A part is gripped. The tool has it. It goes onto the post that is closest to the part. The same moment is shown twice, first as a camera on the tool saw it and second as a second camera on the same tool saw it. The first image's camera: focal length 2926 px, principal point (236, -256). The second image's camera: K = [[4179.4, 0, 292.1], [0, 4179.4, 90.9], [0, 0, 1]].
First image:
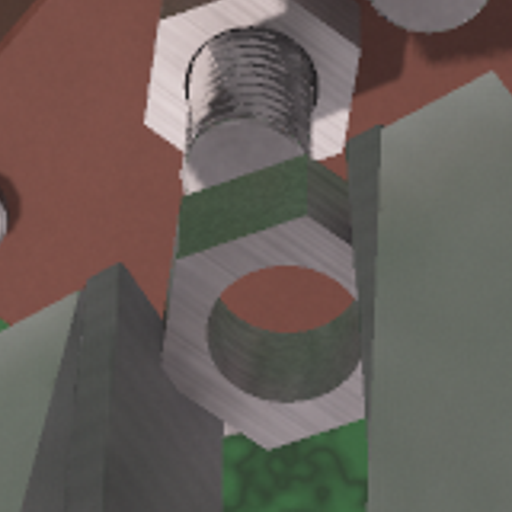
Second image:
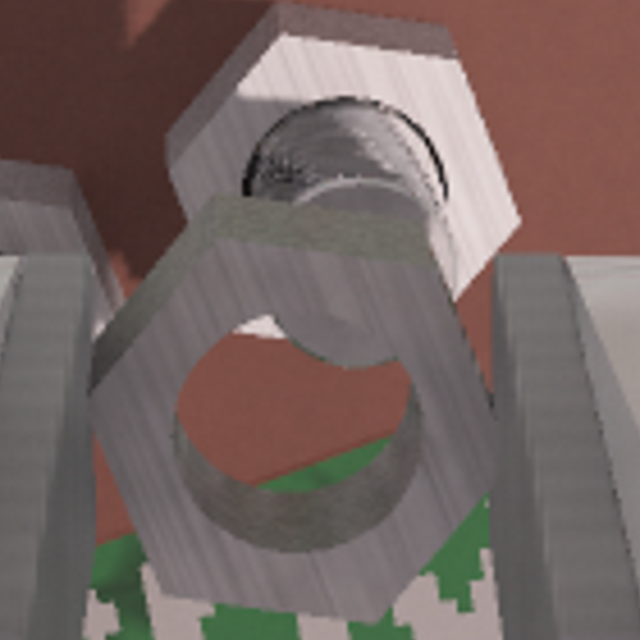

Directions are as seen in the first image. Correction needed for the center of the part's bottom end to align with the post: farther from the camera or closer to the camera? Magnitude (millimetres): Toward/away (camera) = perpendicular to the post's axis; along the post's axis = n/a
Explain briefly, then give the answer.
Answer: The first image: leading end at (287, 266), post at (246, 177)
The second image: leading end at (291, 377), post at (359, 274)
Let g be the gap along the axis, d the offset away from the first image's camera, and s the offset to the right in the first image
s ≈ 2.6 mm
In the first image it looks 4.8 mm out along the axis: 0.49 g + 0.87 d - 0.01 s = 4.8
In the second image it looks 3.2 mm out along the axis: 0.28 g - 0.7 d - 0.66 s = 3.2
Solving: g = 13.0 mm, d = -1.8 mm
Final answer: 1.8 mm farther
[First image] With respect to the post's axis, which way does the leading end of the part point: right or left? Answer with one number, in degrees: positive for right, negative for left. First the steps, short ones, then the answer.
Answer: Leading end at (287, 266)
10 mm back along its center line: (286, 368)
If it were straight, that would be at (284, 366)
The difference has a component of 2.0 px right
At about 19.14 px/mm, that's 2.0 / 19.14 = 0.1 mm
Its rear end leans asin(0.1 / 10) = 1° that way, so its leading end points left
Final answer: -1
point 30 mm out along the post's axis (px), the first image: (229, 471)
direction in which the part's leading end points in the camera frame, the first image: [0.02, -0.37, 0.93]
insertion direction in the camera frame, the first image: [0.03, -0.35, 0.93]
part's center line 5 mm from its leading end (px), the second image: (296, 418)
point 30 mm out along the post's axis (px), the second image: (408, 534)
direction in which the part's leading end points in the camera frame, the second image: [-0.04, -0.21, 0.98]
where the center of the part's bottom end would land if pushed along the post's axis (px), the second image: (278, 277)
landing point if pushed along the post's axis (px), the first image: (290, 153)
